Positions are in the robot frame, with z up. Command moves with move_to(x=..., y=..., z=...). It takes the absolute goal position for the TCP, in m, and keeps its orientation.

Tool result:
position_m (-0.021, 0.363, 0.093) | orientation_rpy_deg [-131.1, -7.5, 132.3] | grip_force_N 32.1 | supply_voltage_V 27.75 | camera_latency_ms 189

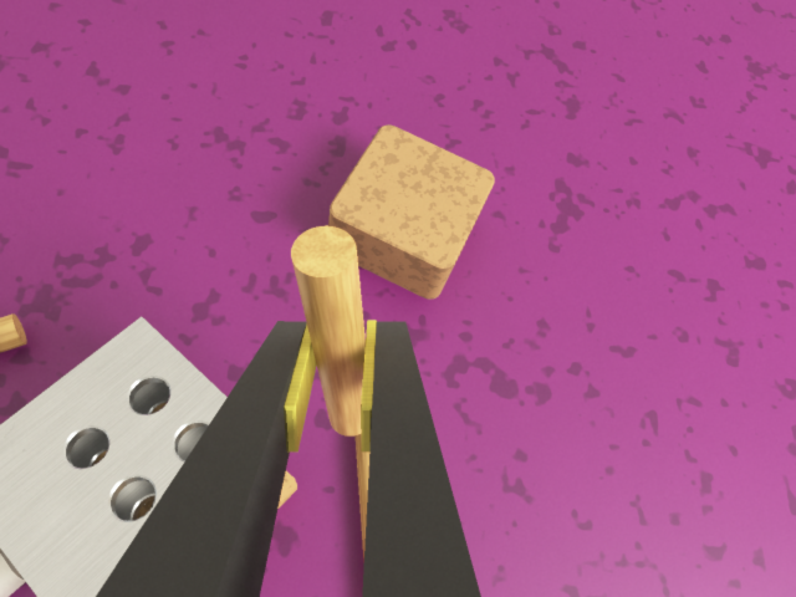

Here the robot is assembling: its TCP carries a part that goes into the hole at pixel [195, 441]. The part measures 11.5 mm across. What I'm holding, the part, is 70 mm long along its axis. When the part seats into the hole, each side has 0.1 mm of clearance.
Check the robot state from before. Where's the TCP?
(-0.021, 0.363, 0.093)

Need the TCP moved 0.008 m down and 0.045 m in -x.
move_to(x=-0.066, y=0.363, z=0.085)
